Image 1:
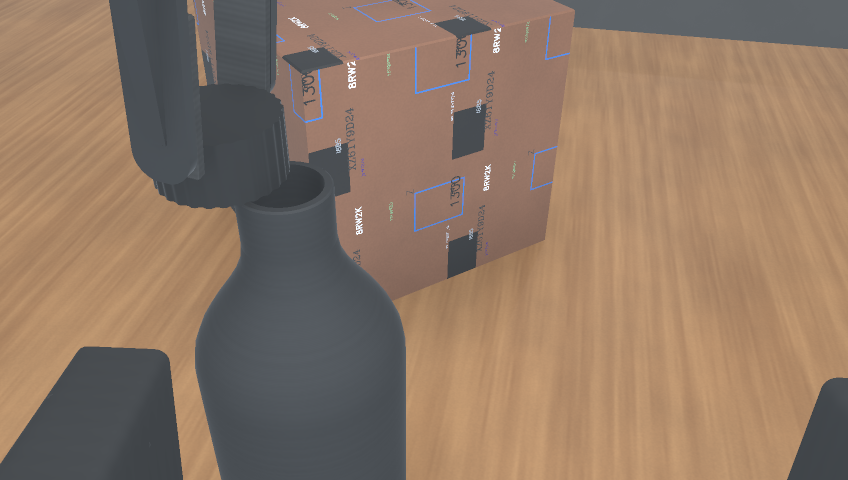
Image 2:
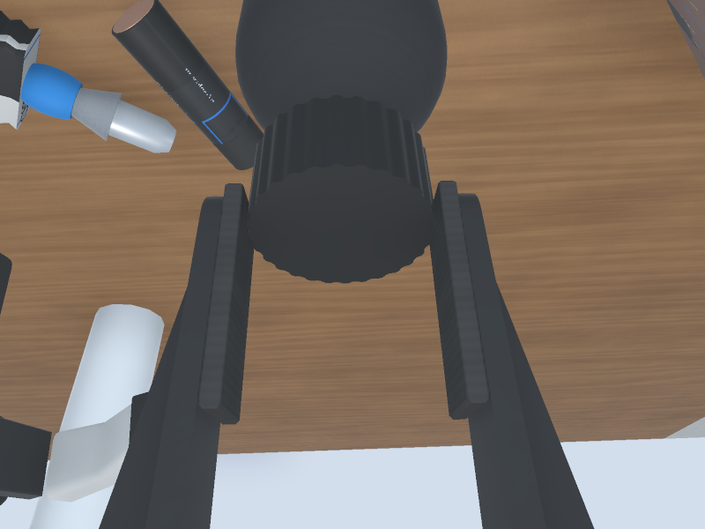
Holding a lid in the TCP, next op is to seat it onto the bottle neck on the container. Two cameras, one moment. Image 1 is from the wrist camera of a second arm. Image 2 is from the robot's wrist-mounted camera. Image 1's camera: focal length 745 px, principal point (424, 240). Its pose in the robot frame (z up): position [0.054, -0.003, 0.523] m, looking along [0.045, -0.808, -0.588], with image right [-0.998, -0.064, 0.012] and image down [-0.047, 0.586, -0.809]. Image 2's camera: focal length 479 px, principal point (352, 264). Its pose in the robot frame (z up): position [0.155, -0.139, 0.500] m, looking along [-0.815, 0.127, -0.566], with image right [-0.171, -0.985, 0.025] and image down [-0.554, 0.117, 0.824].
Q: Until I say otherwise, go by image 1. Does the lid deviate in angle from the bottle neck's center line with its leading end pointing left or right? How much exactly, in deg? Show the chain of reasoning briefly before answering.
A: Leading end at (223, 172)
10 mm back along its center line: (215, 127)
If it were straight, that would be at (215, 127)
The difference has a component of 0.0 px right
At about 5.35 px/mm, that's 0.0 / 5.35 = 0.0 mm
Its back end leans asin(0.0 / 10) = 0° that way
So: 0 degrees
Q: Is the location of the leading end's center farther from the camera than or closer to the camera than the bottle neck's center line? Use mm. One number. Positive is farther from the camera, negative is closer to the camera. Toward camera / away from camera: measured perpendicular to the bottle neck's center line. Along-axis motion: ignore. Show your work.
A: Image 1: leading end at (223, 172), bottle neck at (283, 185)
Image 2: leading end at (341, 167), bottle neck at (344, 213)
Let g be the gap along the axis, d the offset away from image 1's camera, and s the offset to the right in image 1
s ≈ -11.3 mm
In image 1 it looks 3.8 mm out along the axis: 0.85 g + 0.52 d + 0.02 s = 3.8
In image 2 it looks -0.5 mm across the axis (right is positive): 0.88 d + 0.47 s = -0.5
Solving: g = 1.4 mm, d = 5.5 mm
So: 5.5
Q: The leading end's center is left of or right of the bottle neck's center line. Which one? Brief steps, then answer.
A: Leading end at (223, 172), bottle neck at (283, 185)
Gap along the axis ≈ 1.4 mm
Pushed straight on, it lands at (224, 178)
Its miss has a component of 57.8 px left
Scale that way ≈ 5.1 px/mm
Offset = 57.8 / 5.1 = 11.3 mm
So: Left
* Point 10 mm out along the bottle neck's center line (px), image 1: (278, 140)
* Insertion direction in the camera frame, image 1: [-0.01, 0.81, 0.59]
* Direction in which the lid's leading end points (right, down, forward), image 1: [-0.01, 0.81, 0.59]
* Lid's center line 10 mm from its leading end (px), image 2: (341, 216)
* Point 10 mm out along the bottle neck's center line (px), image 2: (345, 258)
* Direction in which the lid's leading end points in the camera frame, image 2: [-0.02, -0.82, 0.57]
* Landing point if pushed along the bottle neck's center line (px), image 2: (340, 161)
